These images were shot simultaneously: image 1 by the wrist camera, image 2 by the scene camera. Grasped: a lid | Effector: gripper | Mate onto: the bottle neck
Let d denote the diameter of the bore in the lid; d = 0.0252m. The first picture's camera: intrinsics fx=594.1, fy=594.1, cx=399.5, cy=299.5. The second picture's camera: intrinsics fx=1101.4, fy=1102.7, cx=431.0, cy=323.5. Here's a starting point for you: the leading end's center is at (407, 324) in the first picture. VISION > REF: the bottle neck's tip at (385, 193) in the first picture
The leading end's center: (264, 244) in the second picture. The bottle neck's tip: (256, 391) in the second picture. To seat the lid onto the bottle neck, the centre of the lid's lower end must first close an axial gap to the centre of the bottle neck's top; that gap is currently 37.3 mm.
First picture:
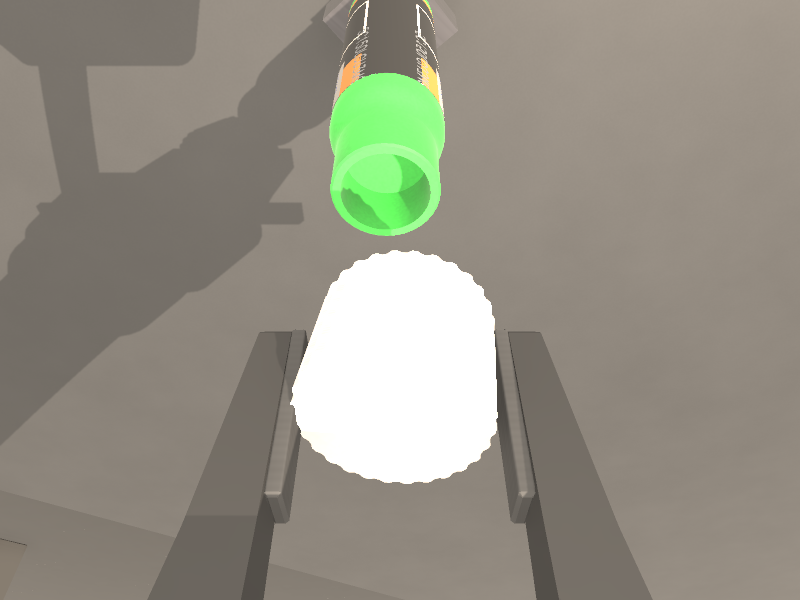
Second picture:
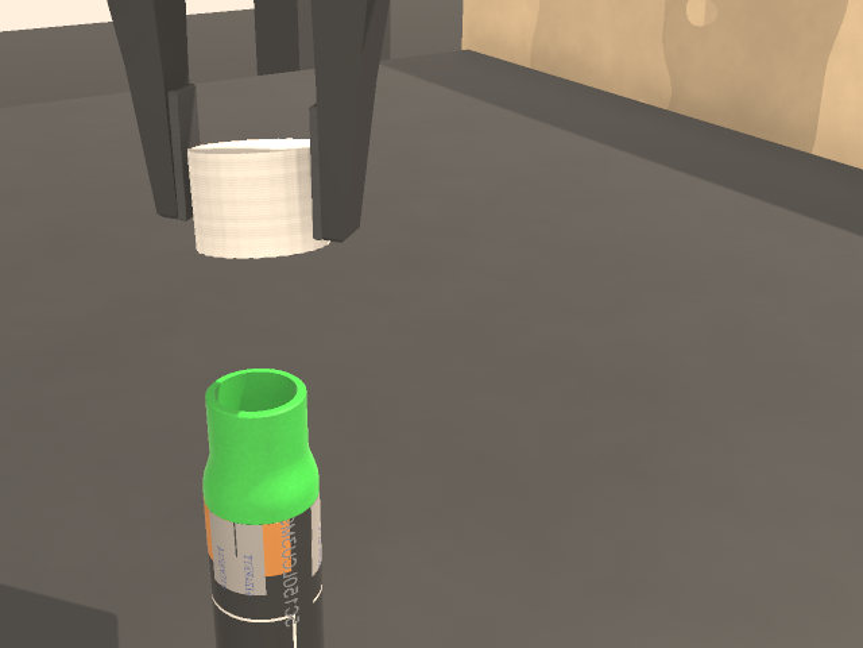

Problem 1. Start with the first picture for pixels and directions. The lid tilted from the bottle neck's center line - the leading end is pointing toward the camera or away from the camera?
away
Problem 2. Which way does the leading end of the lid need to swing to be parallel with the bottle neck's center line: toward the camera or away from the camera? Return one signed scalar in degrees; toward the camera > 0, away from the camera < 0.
9
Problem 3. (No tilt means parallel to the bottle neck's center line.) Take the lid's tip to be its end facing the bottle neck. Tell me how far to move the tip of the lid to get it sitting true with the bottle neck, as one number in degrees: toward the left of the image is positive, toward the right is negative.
6°
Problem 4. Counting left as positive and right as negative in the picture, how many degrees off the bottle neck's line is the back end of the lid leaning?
6°
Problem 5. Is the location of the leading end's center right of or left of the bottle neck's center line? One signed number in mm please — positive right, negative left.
4.3
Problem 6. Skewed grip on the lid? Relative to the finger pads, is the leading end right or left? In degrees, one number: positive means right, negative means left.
6
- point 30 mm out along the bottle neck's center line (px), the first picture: (382, 291)
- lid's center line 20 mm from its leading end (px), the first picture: (393, 411)
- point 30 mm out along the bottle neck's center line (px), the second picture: (249, 272)
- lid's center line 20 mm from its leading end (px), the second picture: (256, 152)
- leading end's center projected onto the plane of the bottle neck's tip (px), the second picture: (271, 395)
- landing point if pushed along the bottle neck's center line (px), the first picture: (406, 196)
